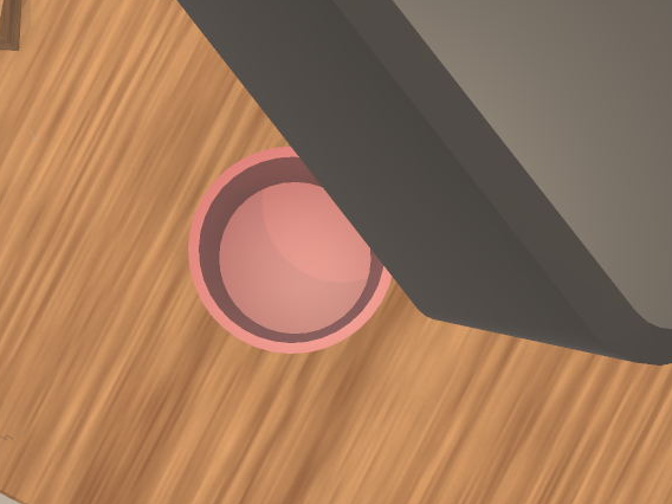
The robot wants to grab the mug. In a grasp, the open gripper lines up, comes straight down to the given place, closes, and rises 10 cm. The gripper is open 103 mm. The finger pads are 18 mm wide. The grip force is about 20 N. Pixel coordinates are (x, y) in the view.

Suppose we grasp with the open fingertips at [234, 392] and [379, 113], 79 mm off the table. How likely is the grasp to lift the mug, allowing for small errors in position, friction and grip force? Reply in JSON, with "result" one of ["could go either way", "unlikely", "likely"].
{"result": "unlikely"}
